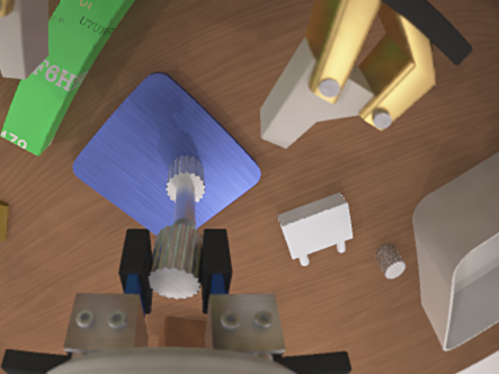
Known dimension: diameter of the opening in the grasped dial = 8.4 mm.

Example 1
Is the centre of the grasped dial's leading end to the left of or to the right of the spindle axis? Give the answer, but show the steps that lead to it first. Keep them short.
Leading end at (180, 241), spindle at (184, 227)
Gap along the axis ≈ 6.8 mm
Pushed straight on, it lands at (181, 229)
Its miss has a component of 3.2 px left
Scale that way ≈ 2.77 px/mm
Offset = 3.2 / 2.77 = 1.2 mm
So: left
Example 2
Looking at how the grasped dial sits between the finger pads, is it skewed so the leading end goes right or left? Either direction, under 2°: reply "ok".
right
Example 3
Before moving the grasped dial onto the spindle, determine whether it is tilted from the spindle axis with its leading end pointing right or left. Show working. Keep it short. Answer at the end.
Leading end at (180, 241)
10 mm back along its center line: (176, 263)
If it were straight, that would be at (179, 261)
The difference has a component of 3.0 px left
At about 3.1 px/mm, that's 3.0 / 3.1 = 1.0 mm
Its back end leans asin(1.0 / 10) = 6° that way, so its leading end points right
So: right
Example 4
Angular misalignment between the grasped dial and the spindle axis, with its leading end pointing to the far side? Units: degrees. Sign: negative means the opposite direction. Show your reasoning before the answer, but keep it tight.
Leading end at (180, 241)
10 mm back along its center line: (176, 263)
If it were straight, that would be at (179, 261)
The difference has a component of 3.1 px to the far side
At about 2.24 px/mm, that's 3.1 / 2.24 = 1.4 mm
Its back end leans asin(1.4 / 10) = 8° that way, so its leading end points to the near side
So: -8
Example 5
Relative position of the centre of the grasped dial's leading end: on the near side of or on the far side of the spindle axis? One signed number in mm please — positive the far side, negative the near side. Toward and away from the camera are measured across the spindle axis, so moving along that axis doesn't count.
1.0
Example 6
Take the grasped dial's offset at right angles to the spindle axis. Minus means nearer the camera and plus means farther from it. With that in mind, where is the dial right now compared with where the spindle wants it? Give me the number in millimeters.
+1.0 mm
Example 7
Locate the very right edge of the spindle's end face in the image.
(195, 227)
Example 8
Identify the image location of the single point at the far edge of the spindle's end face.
(184, 235)
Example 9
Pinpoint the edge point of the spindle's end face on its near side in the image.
(184, 218)
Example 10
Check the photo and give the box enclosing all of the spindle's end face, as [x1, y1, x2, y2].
[173, 218, 195, 235]
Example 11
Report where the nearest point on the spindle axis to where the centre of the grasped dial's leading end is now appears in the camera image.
(184, 239)
